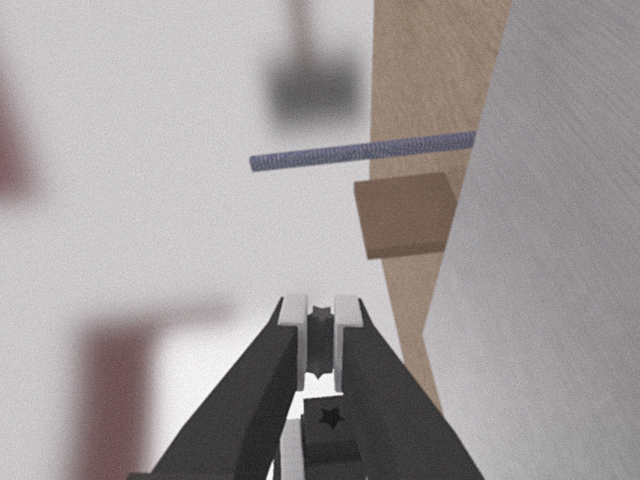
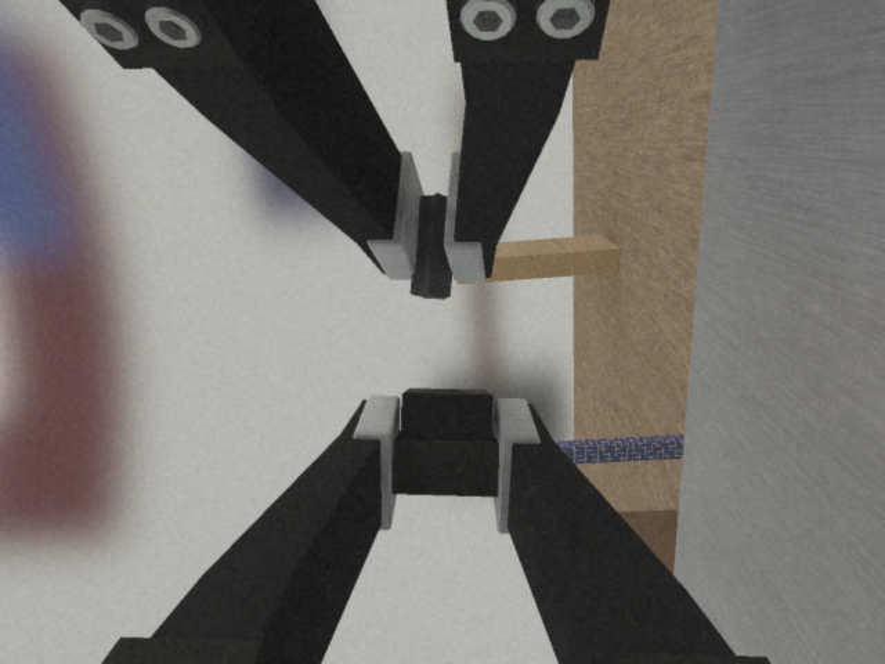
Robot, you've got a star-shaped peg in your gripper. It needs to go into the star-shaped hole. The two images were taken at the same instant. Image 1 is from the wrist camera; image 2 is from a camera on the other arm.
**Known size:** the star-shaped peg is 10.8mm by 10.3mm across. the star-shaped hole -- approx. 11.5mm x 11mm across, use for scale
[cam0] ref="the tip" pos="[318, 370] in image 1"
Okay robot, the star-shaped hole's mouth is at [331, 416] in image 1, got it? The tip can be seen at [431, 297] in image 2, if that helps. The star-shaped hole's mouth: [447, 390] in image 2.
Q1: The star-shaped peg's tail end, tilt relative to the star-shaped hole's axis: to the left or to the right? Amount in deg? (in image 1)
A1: Right, 4°

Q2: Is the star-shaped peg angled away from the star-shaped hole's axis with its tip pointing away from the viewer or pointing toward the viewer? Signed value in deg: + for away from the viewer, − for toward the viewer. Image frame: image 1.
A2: 0

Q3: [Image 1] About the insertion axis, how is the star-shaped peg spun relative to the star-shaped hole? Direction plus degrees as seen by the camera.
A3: CW 7°

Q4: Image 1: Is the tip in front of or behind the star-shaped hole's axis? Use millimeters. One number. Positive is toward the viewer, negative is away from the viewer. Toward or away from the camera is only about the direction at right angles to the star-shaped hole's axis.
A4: -0.3
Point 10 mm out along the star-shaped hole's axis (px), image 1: [331, 398]
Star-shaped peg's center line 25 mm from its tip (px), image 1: [321, 316]
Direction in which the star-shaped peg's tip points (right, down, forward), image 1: [-0.05, 0.90, 0.43]
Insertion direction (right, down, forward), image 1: [0.01, 0.90, 0.44]
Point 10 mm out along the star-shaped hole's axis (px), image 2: [448, 352]
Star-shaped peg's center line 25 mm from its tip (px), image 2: [439, 204]
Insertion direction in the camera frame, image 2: [-0.02, 1.00, -0.05]
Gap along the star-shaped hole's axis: 24.5 mm
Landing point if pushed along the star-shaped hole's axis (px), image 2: [428, 390]
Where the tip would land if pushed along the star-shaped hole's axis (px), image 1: [319, 416]
